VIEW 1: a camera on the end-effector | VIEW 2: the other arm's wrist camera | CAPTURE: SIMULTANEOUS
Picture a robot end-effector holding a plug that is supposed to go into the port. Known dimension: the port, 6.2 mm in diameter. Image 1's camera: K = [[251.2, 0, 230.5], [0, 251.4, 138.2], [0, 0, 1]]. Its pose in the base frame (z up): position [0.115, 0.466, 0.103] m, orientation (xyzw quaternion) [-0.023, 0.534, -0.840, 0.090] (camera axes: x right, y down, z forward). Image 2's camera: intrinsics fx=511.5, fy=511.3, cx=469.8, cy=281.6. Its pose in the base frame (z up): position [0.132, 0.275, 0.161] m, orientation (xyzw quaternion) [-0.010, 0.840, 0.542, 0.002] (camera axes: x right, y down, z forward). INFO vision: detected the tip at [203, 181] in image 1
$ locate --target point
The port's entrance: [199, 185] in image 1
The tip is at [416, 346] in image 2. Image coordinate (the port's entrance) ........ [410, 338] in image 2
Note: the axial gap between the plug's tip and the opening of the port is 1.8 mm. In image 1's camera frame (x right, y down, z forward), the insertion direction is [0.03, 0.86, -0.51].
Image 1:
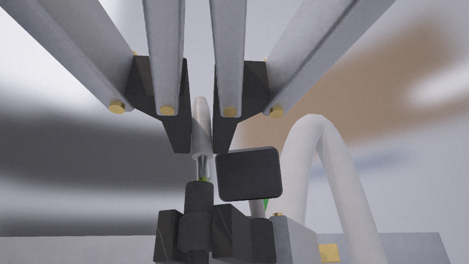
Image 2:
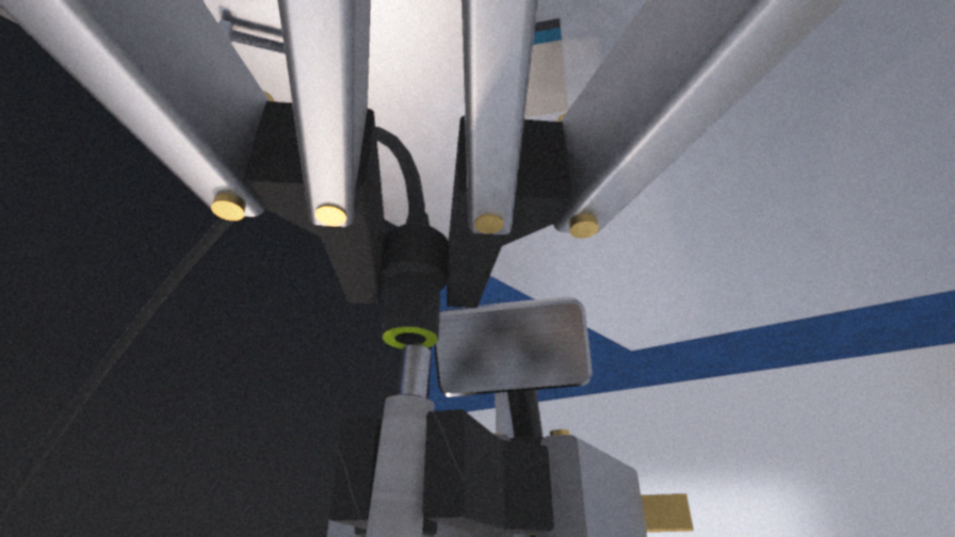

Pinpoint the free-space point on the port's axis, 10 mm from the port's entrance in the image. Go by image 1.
[200, 162]

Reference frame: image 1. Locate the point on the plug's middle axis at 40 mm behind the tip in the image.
[200, 102]

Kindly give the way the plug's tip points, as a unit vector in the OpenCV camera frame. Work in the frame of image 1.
[0.09, 0.86, -0.50]

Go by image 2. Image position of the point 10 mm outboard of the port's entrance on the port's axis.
[407, 388]

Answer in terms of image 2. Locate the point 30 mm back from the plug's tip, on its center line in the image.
[396, 515]

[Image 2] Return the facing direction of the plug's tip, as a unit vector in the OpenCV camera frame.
[0.06, -0.87, 0.48]

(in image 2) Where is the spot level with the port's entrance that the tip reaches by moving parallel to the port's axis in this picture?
[417, 337]

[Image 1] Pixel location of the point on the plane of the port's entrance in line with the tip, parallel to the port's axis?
[203, 185]

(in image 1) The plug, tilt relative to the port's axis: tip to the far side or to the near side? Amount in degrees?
Far side, 0.3°

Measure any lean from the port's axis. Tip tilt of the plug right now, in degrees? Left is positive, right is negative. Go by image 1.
-3.8°

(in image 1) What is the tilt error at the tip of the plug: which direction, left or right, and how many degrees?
Right, 3.8°

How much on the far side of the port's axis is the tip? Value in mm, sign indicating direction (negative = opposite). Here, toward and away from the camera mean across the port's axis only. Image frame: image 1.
0
